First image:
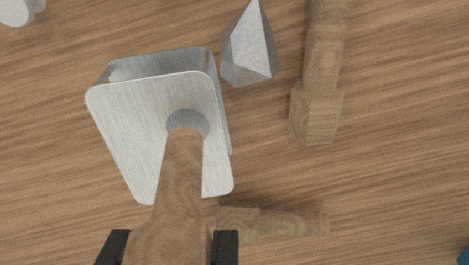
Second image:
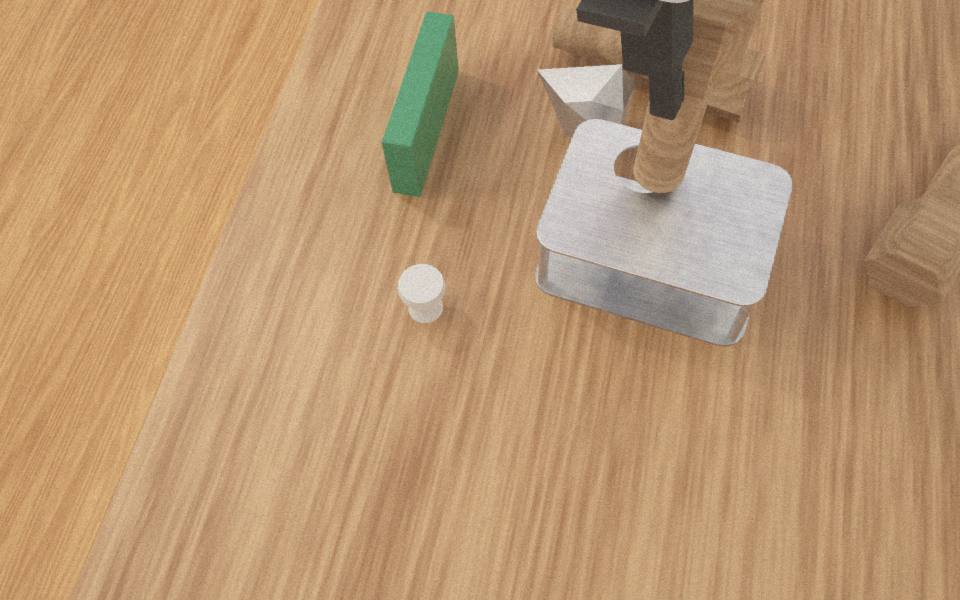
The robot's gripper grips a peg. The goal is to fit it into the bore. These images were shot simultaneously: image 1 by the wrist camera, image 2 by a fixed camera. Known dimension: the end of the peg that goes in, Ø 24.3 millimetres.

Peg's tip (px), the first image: [185, 141]
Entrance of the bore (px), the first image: [187, 127]
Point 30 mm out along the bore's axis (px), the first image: [183, 156]
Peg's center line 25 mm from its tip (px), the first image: [182, 166]
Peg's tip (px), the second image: [658, 172]
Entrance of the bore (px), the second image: [643, 168]
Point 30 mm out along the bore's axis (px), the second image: [651, 128]
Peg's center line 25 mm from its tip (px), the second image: [667, 138]
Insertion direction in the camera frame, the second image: [0.03, 0.45, 0.89]
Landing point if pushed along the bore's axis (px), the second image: [657, 177]
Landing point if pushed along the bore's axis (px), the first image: [185, 137]
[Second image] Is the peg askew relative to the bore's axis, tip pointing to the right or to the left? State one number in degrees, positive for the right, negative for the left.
-1
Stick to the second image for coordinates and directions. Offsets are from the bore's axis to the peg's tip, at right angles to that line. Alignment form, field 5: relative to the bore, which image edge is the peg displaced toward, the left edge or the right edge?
Right edge
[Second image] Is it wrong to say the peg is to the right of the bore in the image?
No
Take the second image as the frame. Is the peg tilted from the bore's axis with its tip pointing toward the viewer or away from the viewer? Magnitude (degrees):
1° toward
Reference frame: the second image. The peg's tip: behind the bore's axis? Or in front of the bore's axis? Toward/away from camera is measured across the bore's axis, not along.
In front
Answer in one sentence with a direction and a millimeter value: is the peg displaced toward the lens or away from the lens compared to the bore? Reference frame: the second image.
It is displaced 4 mm toward the lens.
